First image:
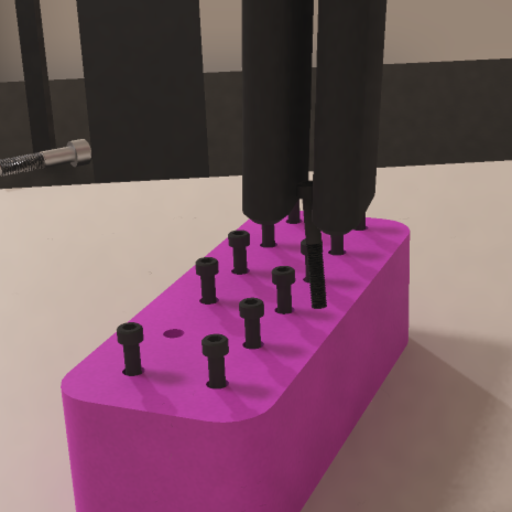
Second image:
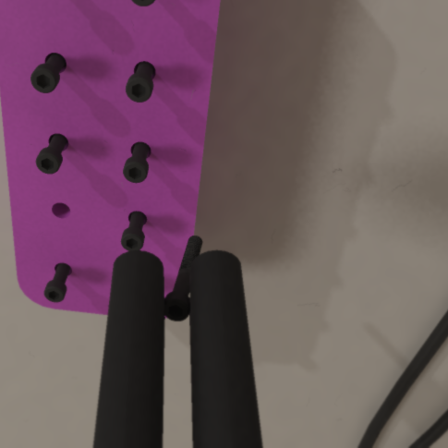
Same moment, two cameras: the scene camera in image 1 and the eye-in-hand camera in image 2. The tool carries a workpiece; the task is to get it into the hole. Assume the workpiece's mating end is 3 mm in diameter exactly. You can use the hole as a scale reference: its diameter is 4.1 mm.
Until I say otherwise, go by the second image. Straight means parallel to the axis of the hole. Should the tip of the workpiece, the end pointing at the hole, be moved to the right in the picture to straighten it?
No
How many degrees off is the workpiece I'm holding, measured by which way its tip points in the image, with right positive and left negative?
7°
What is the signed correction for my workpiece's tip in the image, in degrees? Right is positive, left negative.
-7°
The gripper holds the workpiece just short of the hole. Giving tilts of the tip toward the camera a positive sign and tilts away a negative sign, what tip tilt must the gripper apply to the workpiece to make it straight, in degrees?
+5°
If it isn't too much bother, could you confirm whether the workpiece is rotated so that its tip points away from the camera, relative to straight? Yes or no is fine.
Yes
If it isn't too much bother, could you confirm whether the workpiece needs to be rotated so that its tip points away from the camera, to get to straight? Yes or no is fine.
No
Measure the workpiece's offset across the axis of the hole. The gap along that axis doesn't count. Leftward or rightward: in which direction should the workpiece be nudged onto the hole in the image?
Leftward
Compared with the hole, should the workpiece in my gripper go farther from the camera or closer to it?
It should go farther from the camera.
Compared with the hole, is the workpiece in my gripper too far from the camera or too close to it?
It's too close to the camera.
